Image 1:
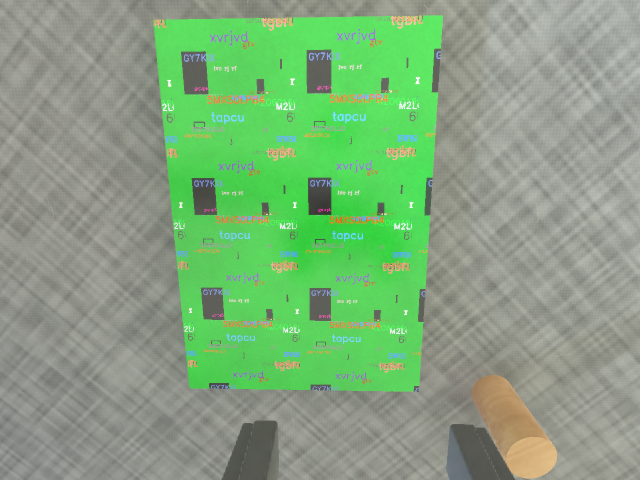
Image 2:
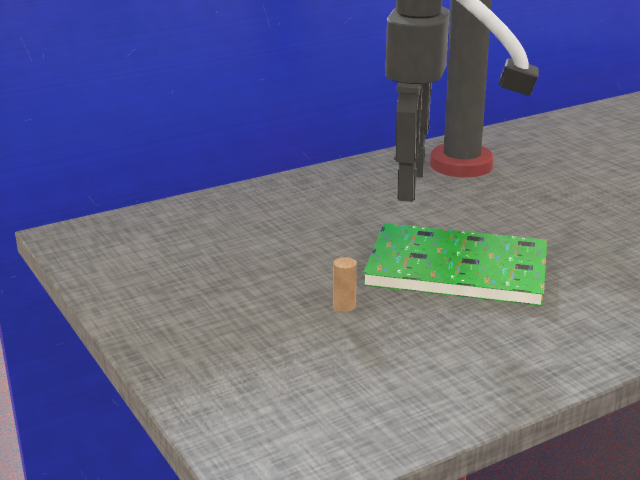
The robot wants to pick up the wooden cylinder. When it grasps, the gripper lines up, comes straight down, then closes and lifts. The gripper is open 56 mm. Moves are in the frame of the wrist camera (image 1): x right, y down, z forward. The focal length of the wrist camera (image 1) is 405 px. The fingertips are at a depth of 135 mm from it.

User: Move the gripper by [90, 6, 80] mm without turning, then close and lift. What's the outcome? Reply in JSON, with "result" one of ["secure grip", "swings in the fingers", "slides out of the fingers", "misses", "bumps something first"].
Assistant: {"result": "misses"}

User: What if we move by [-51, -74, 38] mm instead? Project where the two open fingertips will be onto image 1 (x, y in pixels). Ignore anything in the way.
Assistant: [169, 226] and [299, 227]

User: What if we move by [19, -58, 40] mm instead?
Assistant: [332, 264] and [463, 264]
